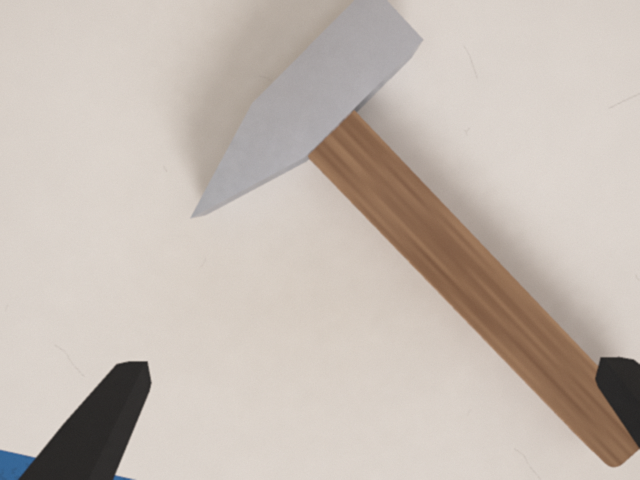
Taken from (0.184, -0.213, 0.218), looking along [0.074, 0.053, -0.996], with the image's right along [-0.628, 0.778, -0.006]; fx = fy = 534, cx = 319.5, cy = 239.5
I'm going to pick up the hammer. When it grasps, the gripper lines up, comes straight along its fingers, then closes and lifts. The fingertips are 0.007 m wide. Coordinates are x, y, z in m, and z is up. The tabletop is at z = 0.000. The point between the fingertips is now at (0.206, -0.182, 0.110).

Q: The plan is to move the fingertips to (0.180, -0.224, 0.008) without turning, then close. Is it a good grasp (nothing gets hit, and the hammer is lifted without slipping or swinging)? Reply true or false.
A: false

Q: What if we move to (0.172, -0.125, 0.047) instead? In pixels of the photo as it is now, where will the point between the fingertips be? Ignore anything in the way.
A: (557, 331)

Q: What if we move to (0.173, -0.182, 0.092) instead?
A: (455, 238)
